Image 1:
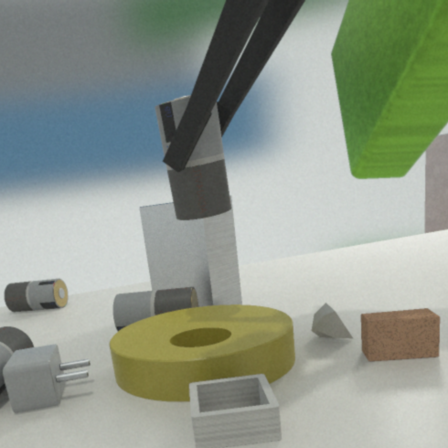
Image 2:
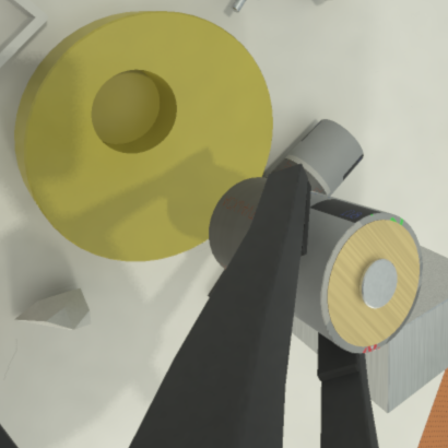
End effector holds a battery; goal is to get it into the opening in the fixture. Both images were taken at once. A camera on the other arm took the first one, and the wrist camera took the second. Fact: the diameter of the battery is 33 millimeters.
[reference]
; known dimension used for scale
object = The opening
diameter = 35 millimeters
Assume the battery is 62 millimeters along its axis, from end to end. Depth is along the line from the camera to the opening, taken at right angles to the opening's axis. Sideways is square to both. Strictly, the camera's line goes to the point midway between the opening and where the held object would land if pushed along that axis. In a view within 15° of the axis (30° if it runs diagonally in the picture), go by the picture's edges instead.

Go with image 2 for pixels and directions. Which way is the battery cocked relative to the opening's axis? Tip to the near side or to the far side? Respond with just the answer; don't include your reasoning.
far side
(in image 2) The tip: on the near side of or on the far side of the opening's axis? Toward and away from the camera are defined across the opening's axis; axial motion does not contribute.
far side
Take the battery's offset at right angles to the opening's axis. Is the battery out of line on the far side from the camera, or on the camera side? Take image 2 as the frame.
On the far side from the camera, 30.6 mm.
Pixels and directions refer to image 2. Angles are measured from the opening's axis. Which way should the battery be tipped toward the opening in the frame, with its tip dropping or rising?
rising
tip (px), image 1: [203, 213]
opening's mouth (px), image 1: [200, 336]
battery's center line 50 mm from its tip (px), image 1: [188, 121]
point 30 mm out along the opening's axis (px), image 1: [193, 284]
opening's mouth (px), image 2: [136, 111]
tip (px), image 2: [253, 225]
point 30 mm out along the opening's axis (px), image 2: [165, 124]
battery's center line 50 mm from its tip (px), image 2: [347, 268]
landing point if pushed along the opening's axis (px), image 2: [175, 176]
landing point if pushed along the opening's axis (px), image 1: [216, 319]
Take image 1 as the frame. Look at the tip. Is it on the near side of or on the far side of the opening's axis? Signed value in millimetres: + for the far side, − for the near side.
32.8
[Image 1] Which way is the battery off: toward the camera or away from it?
Away from the camera, 32.8 mm.
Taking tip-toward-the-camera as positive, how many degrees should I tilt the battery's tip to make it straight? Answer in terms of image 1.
7 degrees
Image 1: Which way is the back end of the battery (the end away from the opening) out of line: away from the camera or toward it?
Toward it
